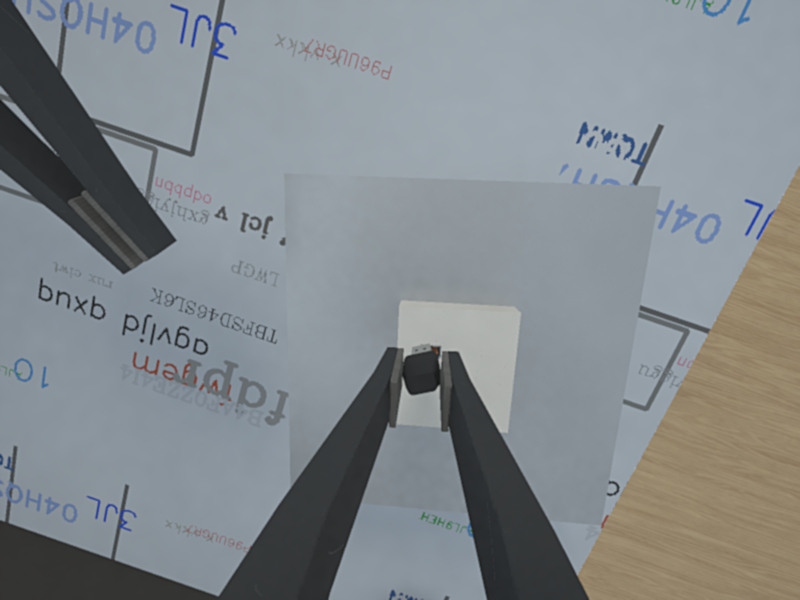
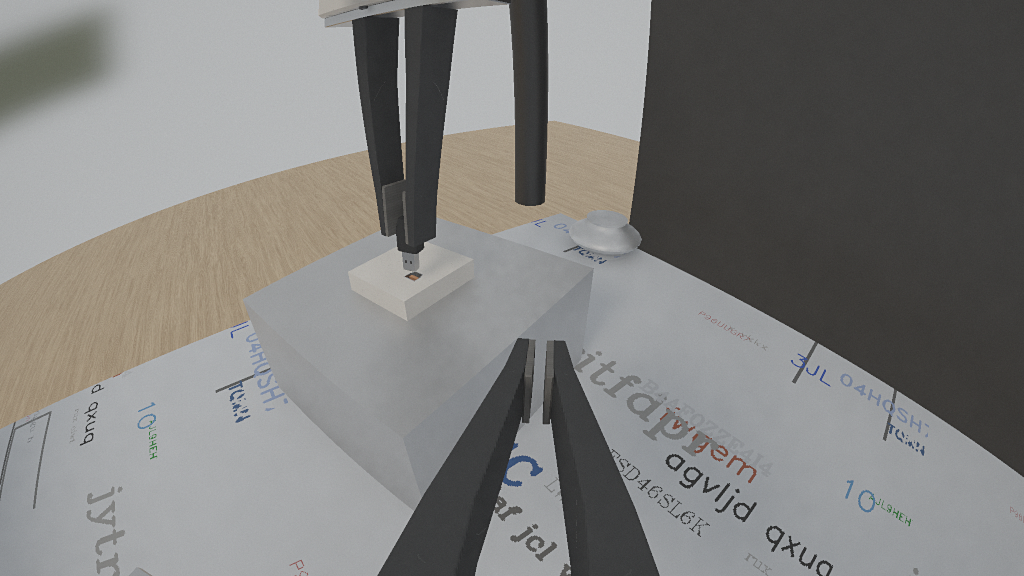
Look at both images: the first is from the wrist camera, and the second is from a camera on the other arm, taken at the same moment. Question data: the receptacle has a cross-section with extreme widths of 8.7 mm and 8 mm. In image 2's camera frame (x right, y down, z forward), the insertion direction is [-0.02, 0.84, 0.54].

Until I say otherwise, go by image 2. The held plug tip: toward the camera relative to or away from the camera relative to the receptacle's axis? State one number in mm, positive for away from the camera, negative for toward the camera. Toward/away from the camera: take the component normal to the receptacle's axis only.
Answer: -5.1
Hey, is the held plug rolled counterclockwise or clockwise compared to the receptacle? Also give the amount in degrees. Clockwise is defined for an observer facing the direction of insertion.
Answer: counterclockwise, 17°
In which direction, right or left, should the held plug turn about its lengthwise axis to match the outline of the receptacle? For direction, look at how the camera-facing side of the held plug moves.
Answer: left
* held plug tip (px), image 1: (422, 352)
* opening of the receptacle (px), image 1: (430, 354)
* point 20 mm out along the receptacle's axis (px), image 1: (430, 370)
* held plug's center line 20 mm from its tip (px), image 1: (421, 371)
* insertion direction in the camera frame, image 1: [0.08, -0.20, 0.98]
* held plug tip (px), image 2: (412, 268)
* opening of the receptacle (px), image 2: (414, 275)
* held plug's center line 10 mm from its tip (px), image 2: (411, 252)
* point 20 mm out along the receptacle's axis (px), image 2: (410, 246)
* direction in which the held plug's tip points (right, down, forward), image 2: [-0.04, 0.86, 0.51]
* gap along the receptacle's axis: 8.3 mm
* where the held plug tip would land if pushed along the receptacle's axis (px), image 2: (414, 280)
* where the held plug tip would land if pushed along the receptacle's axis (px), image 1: (423, 346)
